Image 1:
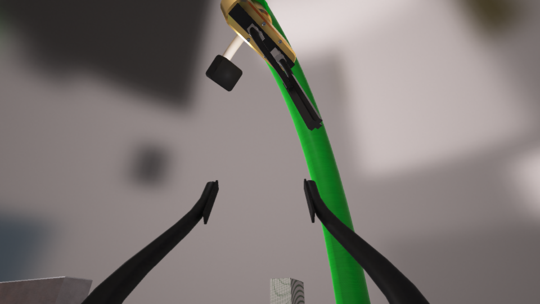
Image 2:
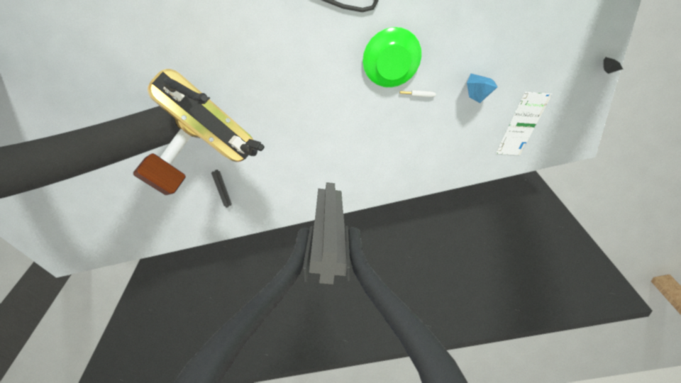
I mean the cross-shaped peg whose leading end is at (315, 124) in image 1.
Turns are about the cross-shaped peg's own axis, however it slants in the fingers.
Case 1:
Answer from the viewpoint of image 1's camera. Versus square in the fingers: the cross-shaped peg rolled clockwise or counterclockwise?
counterclockwise
